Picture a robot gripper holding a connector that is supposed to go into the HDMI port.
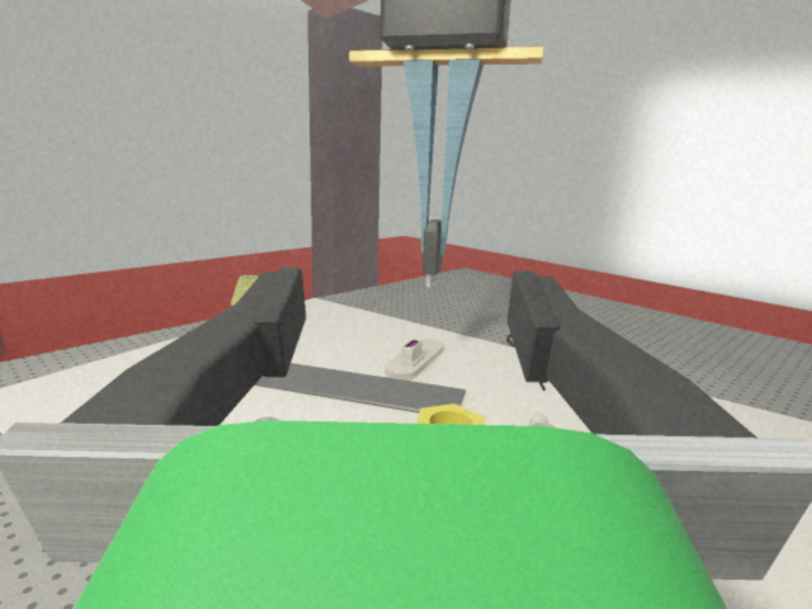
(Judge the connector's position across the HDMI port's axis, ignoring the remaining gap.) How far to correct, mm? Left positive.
11 mm

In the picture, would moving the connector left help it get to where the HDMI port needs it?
Yes

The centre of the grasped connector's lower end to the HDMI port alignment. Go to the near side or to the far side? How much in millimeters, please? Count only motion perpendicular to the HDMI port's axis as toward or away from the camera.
Can't tell exactly from this view: probably between 5 mm to the near side and 5 mm to the far side. A closer look or another angle would help.

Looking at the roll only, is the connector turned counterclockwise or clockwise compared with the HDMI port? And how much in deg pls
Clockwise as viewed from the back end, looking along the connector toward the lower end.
Hard to tell from this view: somewhere between 2° clockwise and 27° counterclockwise. A closer look or another angle would help.

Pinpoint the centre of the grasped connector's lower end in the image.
(431, 284)

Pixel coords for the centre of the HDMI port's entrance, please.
(412, 343)

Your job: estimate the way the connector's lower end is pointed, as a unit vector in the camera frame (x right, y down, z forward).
[-0.03, 0.96, 0.28]

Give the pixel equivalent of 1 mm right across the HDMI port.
1.5

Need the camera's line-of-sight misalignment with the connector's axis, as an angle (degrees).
76

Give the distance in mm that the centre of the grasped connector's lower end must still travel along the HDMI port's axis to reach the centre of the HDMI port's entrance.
41 mm

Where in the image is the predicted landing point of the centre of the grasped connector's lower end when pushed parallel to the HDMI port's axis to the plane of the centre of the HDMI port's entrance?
(428, 342)
